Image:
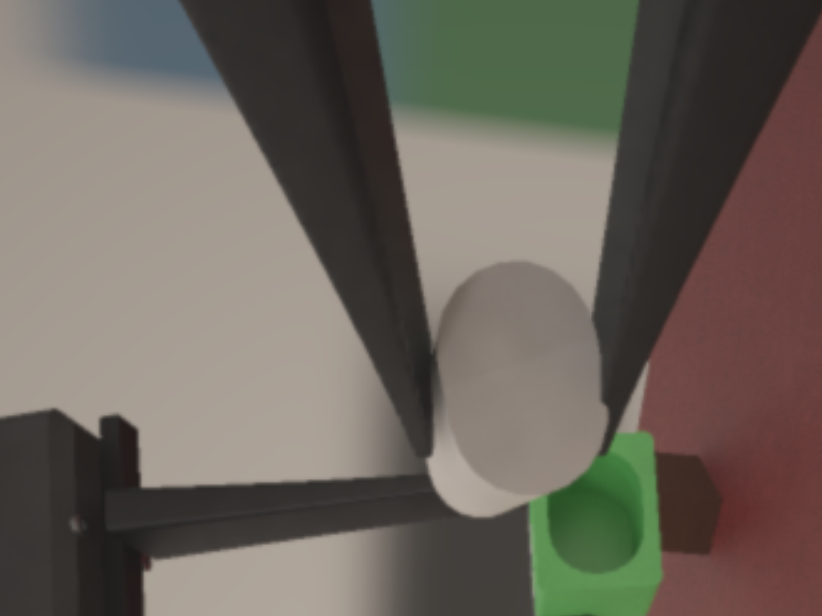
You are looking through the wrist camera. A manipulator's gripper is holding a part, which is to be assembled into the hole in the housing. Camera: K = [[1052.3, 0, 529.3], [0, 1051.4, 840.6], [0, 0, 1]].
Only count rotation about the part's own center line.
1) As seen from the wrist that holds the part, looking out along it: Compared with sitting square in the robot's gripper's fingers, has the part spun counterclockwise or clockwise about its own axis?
Counterclockwise
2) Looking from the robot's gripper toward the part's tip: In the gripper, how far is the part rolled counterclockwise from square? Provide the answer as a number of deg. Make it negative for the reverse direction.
+11
